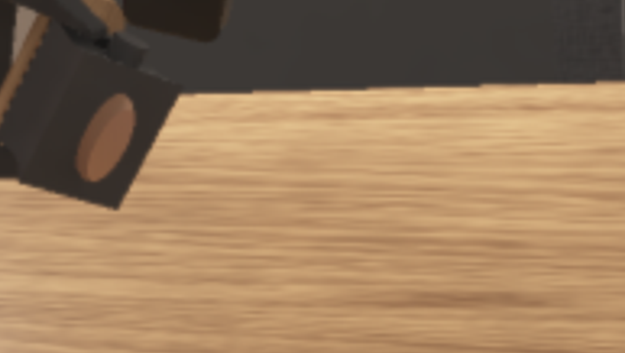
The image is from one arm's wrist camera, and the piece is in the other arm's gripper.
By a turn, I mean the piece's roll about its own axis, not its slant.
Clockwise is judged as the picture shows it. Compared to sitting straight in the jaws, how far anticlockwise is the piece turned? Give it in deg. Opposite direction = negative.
-20.0
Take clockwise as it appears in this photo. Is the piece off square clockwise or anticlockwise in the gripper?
Clockwise
